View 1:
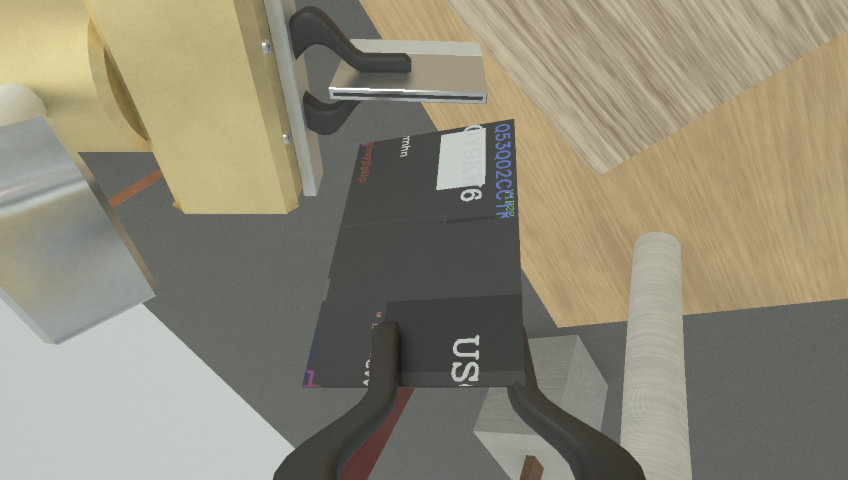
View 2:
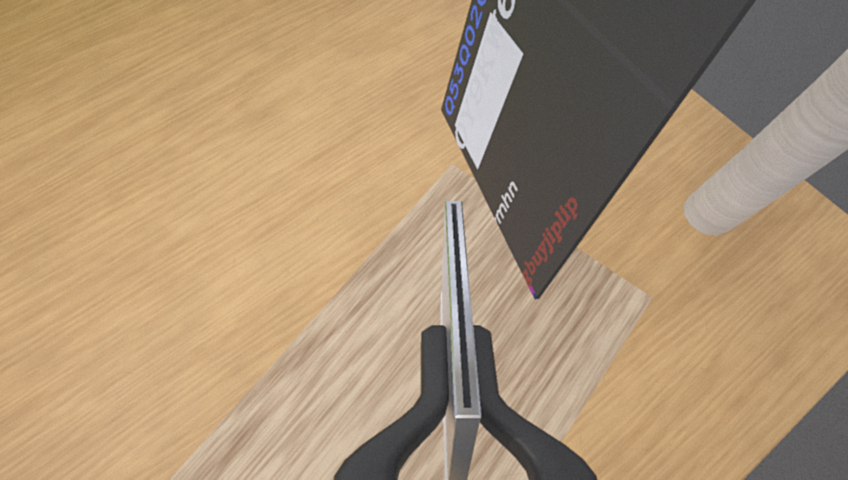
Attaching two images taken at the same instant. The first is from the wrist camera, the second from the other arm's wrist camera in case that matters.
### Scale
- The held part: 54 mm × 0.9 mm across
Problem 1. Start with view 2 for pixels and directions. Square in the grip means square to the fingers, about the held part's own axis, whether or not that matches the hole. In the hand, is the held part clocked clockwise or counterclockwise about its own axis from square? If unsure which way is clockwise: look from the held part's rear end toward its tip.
Counterclockwise
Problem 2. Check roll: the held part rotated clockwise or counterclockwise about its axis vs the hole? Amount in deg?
Counterclockwise, 16°
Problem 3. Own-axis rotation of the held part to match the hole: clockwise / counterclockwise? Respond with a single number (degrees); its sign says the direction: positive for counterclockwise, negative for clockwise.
-16
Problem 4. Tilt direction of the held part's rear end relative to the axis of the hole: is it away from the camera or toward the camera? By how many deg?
Toward, 1°
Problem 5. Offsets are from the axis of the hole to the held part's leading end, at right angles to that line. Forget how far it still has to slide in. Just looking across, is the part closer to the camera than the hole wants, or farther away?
farther away
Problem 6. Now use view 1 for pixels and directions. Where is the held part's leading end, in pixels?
(433,132)
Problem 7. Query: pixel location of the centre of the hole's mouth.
(407,96)
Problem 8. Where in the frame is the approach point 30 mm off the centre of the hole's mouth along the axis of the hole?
(401,138)
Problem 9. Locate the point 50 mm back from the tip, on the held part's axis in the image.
(420,256)
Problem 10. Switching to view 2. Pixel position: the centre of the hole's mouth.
(459,285)
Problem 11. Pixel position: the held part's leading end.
(480,188)
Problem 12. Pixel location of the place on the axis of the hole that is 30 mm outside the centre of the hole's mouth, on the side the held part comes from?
(468,173)
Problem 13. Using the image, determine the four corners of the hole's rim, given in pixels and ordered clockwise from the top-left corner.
(451,206), (456,206), (471,403), (463,403)
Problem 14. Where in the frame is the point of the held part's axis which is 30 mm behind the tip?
(541,43)
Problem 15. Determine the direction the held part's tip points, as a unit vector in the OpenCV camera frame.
[-0.22, 0.65, 0.73]
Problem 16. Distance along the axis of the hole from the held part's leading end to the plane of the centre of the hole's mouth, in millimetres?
19 mm
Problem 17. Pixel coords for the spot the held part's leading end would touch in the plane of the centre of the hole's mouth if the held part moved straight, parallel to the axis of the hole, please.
(473,252)
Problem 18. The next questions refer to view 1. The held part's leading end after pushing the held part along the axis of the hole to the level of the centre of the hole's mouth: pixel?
(434,107)
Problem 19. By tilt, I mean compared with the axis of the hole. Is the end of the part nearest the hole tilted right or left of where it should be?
right
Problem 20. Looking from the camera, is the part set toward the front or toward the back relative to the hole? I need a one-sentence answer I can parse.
It is set toward the back.
